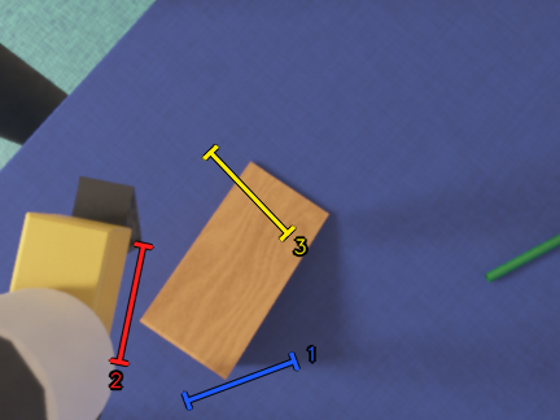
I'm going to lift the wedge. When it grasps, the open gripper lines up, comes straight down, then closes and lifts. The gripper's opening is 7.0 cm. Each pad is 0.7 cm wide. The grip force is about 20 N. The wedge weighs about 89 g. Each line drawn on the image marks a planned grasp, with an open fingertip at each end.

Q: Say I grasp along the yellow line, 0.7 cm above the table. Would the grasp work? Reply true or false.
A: false
